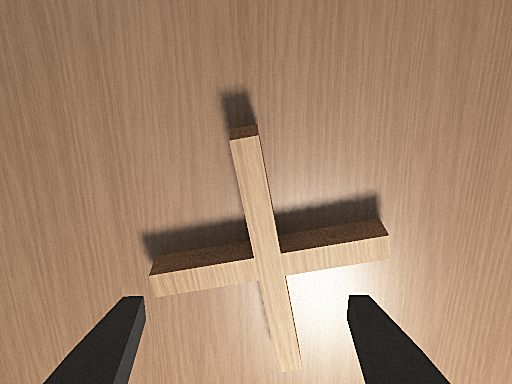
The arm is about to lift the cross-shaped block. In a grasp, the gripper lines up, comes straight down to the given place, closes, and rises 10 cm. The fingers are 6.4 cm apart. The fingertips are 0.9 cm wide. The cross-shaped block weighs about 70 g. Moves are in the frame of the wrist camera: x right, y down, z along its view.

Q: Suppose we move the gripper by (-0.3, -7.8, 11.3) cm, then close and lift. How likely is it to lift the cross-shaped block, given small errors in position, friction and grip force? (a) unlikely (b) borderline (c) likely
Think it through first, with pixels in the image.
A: Open fingertips: (186, 115) and (303, 115)
Their height above the table: 2.2 cm
Way in: clear.
Between the pads: nothing. They close 0.6 cm to the side of it.
Answer: a

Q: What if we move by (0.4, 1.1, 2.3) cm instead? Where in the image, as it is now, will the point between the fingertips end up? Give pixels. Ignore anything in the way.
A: (259, 322)
